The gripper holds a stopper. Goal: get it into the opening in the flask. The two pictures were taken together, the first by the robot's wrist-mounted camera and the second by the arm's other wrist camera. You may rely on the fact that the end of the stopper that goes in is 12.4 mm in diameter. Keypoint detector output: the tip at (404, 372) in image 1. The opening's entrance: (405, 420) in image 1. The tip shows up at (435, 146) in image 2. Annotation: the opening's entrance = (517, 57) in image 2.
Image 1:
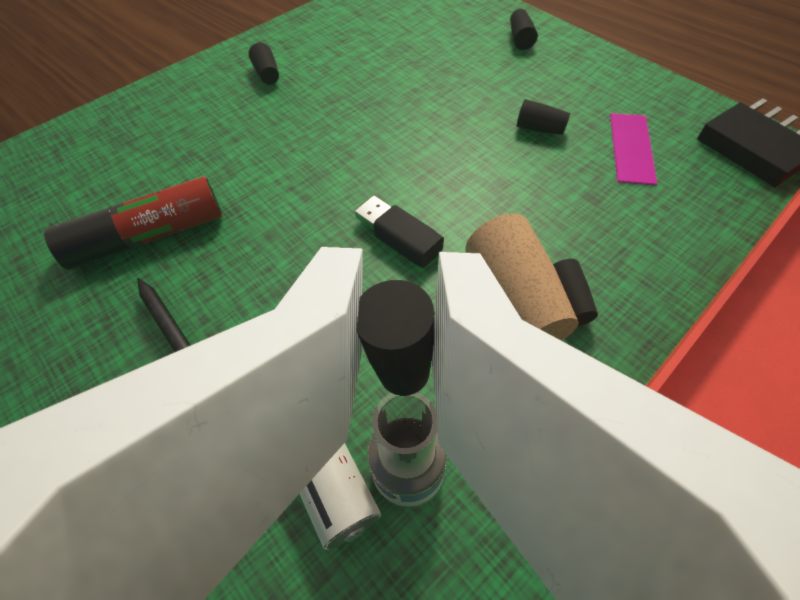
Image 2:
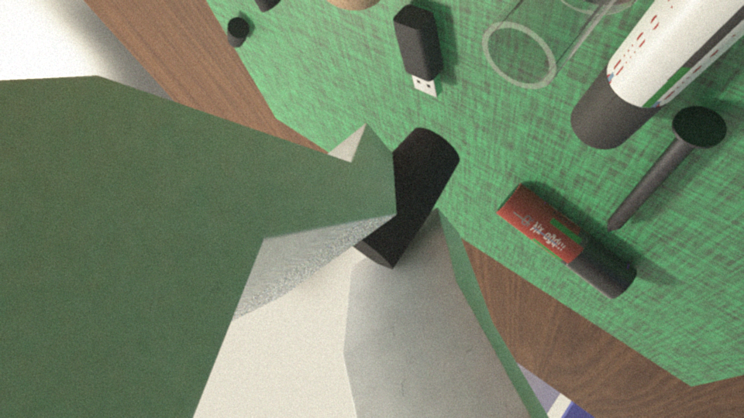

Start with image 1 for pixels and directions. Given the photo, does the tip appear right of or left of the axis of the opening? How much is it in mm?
Right, 0.5 mm

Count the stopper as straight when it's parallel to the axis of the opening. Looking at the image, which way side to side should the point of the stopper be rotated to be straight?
Left

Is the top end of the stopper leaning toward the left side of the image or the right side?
Left side

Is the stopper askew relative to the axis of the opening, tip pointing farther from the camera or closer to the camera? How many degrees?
Closer, 1°

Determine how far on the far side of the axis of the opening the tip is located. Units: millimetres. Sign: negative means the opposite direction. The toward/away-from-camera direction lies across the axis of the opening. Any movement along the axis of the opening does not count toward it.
1.8

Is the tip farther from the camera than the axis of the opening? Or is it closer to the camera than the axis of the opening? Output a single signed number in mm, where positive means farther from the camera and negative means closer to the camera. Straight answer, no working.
1.8
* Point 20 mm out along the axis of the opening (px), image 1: (402, 387)
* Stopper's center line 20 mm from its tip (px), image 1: (394, 321)
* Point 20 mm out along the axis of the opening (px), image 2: (455, 132)
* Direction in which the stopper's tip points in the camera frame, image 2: [0.59, -0.78, 0.21]
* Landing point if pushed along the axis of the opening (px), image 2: (509, 57)
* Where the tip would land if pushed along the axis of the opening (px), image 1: (406, 413)
